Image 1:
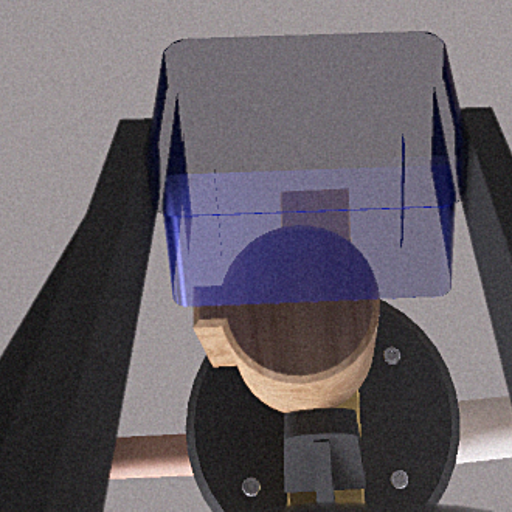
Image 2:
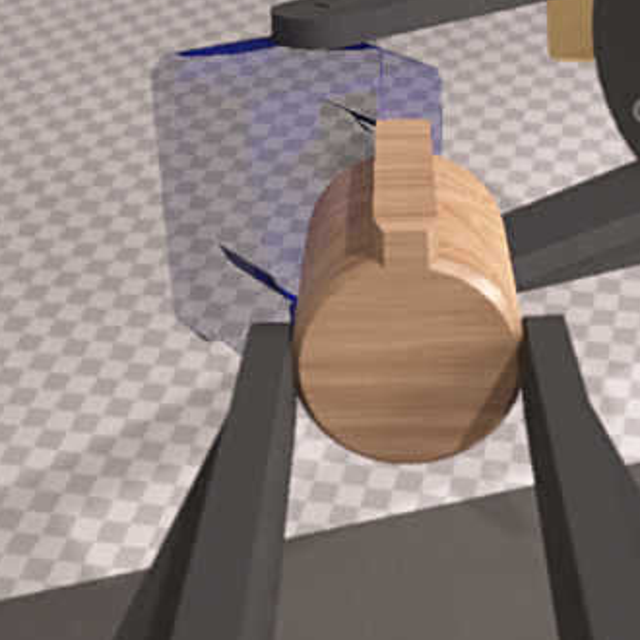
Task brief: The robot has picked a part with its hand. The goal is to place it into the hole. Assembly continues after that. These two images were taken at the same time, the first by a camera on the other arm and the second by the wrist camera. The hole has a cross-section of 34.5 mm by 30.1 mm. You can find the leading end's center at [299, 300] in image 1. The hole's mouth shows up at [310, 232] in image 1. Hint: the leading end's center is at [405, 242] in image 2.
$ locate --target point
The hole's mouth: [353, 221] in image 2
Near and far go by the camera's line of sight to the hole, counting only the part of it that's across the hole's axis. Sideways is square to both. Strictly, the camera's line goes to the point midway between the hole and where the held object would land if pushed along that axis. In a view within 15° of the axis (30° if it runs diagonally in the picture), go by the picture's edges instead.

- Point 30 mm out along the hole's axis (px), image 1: [315, 365]
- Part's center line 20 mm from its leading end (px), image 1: [302, 325]
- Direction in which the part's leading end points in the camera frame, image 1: [0.01, -0.39, -0.92]
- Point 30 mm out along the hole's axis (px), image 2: [475, 284]
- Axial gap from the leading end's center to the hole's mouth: 16.5 mm
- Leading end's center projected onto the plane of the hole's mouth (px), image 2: [342, 209]
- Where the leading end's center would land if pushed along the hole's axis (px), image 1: [296, 225]
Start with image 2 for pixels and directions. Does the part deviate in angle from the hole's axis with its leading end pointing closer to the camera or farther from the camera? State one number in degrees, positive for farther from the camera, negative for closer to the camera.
28
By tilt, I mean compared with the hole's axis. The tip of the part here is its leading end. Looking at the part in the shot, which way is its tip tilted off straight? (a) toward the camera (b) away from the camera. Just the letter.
b
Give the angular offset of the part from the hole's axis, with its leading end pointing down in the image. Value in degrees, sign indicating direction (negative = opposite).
-20
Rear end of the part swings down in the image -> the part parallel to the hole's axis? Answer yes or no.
No
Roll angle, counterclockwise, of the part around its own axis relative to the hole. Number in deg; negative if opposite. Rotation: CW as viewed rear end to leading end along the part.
0
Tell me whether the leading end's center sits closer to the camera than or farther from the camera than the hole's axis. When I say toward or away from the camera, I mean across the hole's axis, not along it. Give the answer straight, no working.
Closer
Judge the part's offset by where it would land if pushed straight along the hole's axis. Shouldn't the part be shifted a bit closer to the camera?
No
